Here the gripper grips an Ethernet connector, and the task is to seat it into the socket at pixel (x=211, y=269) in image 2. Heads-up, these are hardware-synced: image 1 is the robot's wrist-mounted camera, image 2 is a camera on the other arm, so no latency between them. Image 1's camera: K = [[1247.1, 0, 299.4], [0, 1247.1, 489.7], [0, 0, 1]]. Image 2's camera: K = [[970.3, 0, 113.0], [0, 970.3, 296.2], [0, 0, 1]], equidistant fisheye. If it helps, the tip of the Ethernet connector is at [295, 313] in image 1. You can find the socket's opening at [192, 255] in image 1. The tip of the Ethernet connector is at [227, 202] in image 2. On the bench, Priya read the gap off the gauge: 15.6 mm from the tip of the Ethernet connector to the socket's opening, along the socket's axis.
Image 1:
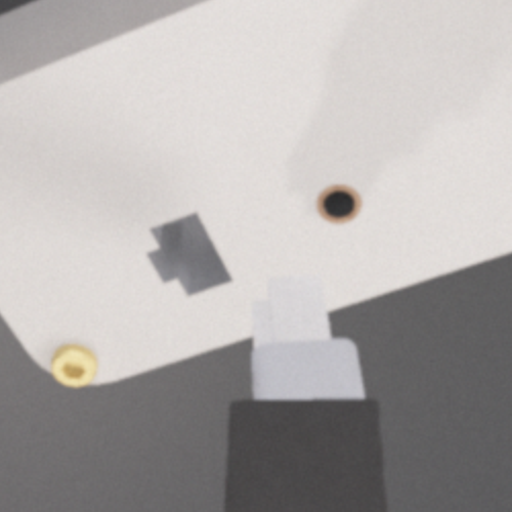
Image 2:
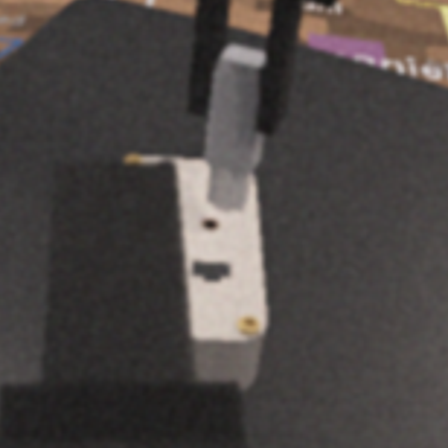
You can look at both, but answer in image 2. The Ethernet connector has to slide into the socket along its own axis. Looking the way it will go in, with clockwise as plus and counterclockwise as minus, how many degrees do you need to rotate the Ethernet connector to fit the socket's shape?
-21°

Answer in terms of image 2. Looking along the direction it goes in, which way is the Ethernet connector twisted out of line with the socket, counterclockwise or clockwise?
It's twisted 21° clockwise out of line.

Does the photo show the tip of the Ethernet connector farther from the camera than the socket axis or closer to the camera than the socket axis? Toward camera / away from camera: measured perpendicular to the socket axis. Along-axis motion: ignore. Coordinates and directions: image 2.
farther

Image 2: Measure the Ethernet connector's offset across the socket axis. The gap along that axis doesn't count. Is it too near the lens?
No

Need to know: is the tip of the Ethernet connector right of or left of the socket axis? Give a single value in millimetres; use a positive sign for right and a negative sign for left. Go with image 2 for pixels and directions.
2

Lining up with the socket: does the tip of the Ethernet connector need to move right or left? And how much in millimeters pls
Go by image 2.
left, 2 mm

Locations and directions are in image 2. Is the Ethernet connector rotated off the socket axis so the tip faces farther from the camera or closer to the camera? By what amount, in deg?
closer, 4 degrees

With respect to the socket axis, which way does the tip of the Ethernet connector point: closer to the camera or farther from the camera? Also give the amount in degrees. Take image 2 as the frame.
closer, 4 degrees

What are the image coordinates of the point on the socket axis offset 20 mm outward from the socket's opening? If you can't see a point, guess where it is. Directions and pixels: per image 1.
[183, 346]

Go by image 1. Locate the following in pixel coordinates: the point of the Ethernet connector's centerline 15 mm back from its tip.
[304, 387]

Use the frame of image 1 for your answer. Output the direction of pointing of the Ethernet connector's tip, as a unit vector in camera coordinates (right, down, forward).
[-0.07, -0.69, 0.72]

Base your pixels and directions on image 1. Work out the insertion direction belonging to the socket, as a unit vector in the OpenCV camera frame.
[-0.01, -0.71, 0.71]

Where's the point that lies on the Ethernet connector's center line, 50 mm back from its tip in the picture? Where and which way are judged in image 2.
[245, 56]

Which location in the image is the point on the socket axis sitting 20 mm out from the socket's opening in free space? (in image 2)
[218, 219]

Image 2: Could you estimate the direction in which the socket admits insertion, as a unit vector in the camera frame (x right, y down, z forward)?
[-0.03, 0.72, 0.70]

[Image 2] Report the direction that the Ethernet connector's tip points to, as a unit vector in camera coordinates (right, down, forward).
[-0.04, 0.76, 0.64]

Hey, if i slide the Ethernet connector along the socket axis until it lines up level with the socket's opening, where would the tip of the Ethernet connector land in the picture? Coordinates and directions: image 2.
[221, 240]

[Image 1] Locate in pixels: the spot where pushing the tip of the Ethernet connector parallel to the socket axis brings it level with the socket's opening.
[294, 243]
